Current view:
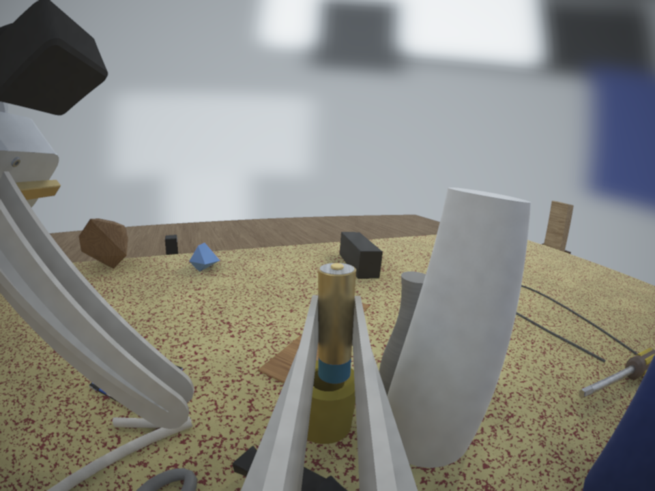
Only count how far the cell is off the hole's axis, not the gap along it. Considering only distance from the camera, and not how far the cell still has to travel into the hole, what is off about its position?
It is too close to the camera
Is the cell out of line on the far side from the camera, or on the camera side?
On the camera side, 3.4 mm.
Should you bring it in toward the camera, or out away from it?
Out away from it
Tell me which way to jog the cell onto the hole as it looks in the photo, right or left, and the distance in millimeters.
Left, 2.9 millimeters
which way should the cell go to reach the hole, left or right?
left
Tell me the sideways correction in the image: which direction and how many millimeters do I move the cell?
Left, 2.9 mm
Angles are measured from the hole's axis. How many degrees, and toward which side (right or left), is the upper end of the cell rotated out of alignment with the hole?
3.2° to the left
